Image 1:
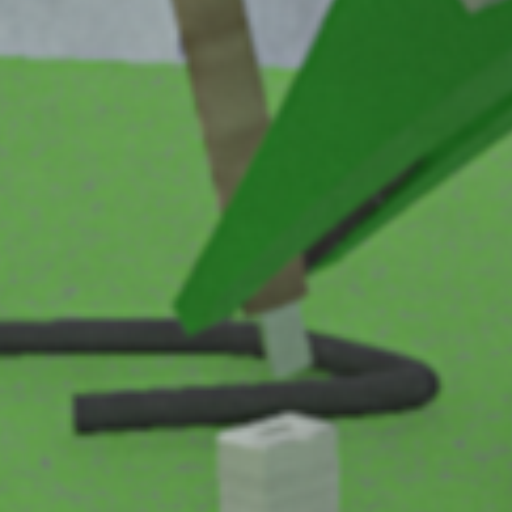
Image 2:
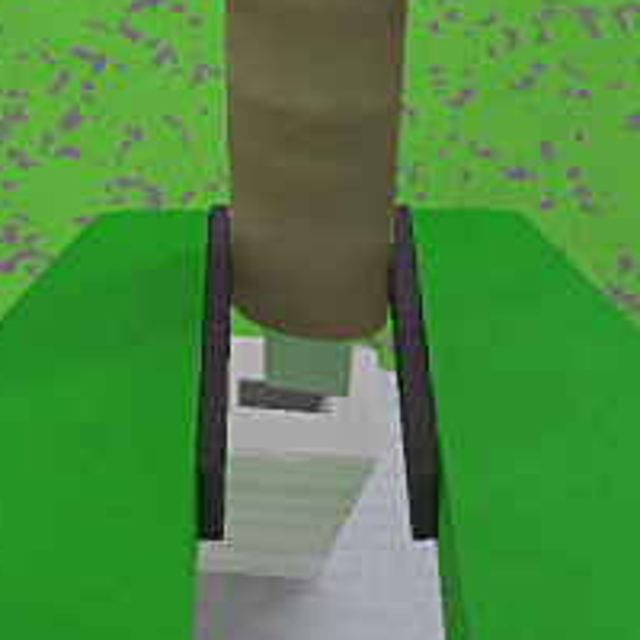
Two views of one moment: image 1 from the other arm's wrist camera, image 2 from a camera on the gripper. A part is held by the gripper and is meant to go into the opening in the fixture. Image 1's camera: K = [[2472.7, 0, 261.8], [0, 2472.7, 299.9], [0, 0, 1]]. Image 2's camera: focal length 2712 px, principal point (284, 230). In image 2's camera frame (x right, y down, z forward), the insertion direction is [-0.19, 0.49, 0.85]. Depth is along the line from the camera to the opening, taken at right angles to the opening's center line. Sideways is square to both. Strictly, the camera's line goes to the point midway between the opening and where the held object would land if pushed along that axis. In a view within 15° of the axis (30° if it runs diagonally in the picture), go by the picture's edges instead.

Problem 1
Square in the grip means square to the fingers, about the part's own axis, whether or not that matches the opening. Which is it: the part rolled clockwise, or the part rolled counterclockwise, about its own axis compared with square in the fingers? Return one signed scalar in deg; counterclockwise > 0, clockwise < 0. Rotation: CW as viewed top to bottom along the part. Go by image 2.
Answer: -11
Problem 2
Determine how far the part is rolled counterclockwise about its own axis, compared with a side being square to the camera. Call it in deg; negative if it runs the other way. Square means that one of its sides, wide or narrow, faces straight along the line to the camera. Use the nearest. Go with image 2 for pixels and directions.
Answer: -9
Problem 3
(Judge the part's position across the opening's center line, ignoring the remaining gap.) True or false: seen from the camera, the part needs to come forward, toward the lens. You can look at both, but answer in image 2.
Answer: False
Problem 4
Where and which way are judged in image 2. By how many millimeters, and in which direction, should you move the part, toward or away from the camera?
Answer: 2.7 mm away from the camera
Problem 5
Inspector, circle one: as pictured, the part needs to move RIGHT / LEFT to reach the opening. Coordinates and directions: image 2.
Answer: Left
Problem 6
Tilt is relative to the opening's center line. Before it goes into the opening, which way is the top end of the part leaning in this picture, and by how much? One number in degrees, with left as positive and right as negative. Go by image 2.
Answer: 11°
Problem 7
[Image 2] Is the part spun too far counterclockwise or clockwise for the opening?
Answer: Clockwise
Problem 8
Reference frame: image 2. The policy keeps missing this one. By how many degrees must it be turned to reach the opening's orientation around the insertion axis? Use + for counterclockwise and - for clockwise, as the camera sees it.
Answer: 11°
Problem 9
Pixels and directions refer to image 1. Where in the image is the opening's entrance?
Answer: (277, 429)
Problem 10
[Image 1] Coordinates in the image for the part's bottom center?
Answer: (291, 370)
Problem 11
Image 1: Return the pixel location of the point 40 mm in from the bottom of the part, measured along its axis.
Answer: (217, 42)
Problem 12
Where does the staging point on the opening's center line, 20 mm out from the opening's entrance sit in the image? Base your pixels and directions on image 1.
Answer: (271, 265)
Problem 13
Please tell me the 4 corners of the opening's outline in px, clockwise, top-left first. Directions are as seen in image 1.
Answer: (253, 433), (289, 423), (300, 426), (264, 436)
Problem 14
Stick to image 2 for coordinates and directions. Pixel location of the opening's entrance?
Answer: (283, 396)
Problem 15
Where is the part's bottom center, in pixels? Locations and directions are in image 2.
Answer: (308, 383)
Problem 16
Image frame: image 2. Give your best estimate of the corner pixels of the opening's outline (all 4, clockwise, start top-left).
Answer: (238, 378), (328, 386), (329, 414), (238, 406)
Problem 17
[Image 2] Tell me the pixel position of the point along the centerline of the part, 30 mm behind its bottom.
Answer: (313, 84)
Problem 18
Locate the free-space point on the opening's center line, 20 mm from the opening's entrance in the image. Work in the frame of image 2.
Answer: (348, 242)
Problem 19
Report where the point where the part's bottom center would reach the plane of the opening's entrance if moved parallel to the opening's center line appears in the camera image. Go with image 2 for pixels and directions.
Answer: (284, 437)
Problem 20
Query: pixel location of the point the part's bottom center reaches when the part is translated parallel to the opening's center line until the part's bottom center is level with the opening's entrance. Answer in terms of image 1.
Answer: (294, 434)
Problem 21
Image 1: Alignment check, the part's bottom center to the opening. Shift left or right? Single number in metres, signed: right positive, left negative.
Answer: -0.0020
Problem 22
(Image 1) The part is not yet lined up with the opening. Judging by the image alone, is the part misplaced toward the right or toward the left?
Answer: Toward the right
